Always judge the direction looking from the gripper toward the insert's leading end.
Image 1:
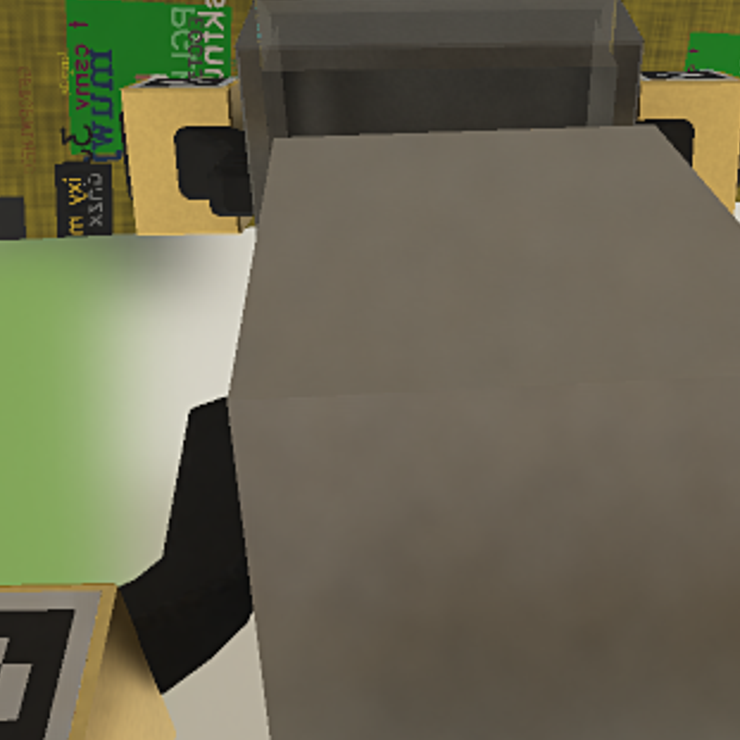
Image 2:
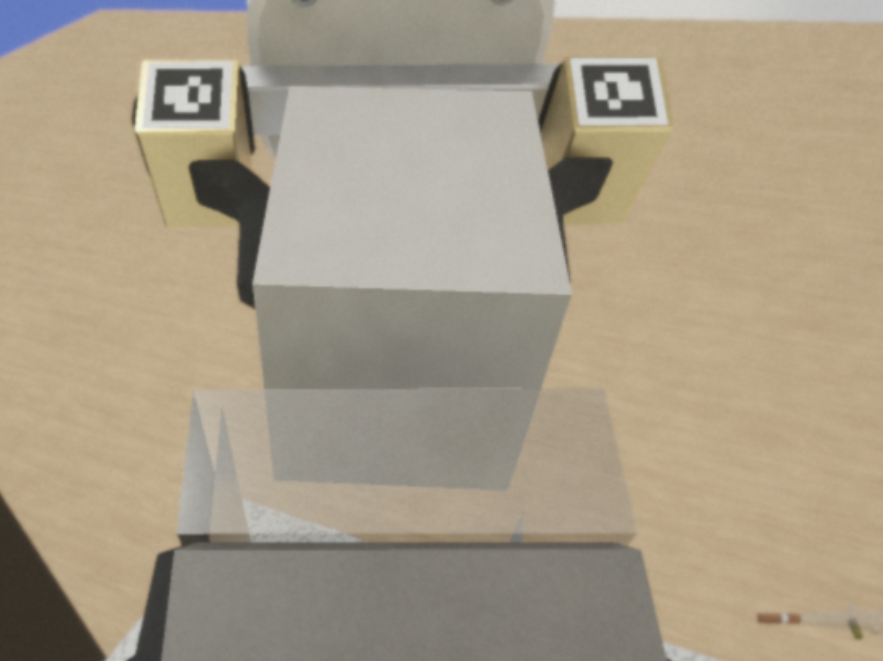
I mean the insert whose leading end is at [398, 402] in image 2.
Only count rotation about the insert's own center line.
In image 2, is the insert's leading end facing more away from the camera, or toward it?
toward
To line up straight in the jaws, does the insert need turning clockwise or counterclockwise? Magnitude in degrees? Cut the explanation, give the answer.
0 degrees
